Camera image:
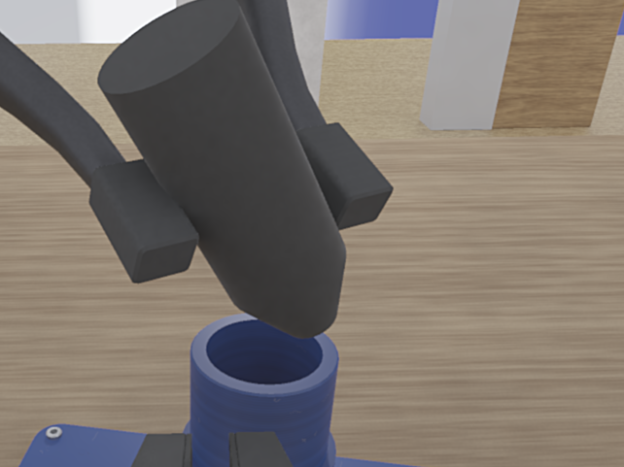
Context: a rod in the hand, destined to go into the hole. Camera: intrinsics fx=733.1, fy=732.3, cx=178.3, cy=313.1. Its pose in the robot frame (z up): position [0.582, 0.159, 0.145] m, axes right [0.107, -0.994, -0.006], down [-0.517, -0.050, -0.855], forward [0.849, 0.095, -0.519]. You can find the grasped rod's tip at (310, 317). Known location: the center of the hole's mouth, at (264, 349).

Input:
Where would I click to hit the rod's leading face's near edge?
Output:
(312, 337)
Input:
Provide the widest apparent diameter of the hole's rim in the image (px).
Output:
117 px
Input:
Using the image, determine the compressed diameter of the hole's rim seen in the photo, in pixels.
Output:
65 px
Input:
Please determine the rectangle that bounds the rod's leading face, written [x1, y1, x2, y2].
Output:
[284, 296, 337, 338]
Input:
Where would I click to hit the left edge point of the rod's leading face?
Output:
(284, 322)
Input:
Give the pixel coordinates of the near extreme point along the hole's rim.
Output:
(259, 384)
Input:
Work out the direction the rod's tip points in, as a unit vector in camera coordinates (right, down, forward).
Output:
[0.45, 0.64, 0.62]
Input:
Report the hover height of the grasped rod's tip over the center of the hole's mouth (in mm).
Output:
13.4 mm
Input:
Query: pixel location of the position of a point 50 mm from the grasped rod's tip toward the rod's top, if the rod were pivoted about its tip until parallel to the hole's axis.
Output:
(339, 38)
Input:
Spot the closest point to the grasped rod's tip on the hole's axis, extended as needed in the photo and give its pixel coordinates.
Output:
(267, 293)
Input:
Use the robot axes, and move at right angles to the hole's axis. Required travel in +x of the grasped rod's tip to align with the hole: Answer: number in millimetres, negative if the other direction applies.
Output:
+8.1
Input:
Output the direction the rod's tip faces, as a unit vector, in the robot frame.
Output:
[0.24, -0.42, -0.87]
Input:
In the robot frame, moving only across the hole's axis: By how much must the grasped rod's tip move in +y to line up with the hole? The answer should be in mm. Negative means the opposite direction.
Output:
+8.1
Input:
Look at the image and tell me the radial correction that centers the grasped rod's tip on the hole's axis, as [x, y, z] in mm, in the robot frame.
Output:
[8.1, 8.1, 0.0]
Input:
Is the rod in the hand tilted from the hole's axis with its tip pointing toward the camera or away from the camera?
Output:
away
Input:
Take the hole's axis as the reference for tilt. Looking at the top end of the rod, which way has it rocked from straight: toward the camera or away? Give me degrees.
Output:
Toward the camera, 17°
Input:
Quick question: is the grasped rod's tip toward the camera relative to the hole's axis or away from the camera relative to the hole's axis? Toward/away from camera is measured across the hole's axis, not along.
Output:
toward
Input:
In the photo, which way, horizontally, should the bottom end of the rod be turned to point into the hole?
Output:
Left
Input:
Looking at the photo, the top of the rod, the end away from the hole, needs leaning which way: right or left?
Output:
right
